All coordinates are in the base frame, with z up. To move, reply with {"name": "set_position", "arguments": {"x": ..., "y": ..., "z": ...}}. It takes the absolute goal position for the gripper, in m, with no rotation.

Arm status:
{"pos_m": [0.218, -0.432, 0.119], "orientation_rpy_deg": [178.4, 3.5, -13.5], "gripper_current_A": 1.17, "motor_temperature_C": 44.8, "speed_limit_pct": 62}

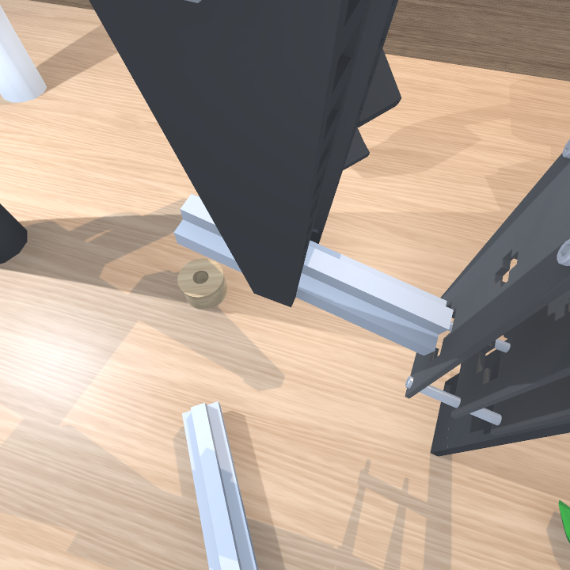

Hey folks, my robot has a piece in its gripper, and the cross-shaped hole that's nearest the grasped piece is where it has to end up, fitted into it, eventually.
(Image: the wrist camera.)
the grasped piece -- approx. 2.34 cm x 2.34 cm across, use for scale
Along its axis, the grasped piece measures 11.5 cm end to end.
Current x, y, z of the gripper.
[0.218, -0.432, 0.119]
